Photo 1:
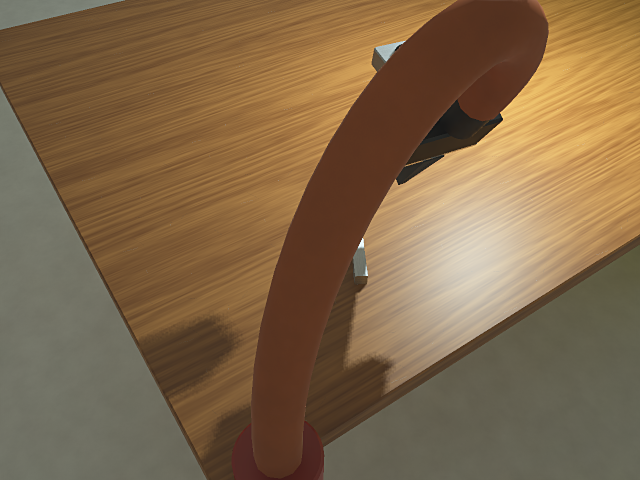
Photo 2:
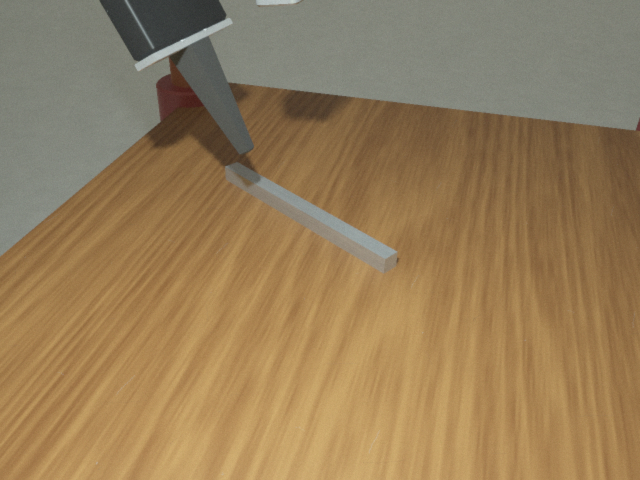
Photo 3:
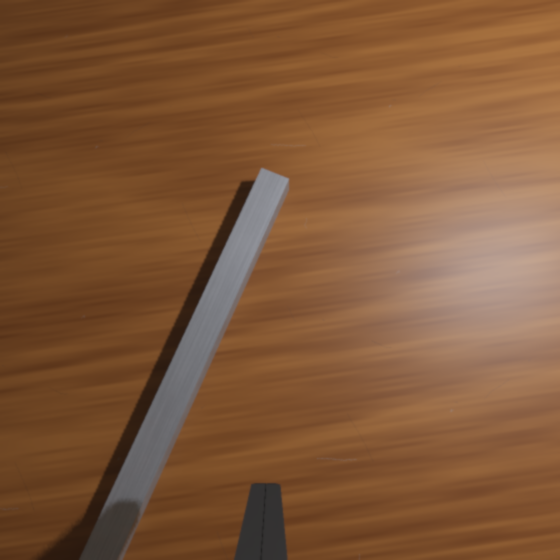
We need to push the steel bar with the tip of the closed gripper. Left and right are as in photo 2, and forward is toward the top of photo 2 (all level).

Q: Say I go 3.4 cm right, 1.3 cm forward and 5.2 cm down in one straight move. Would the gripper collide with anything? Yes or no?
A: No
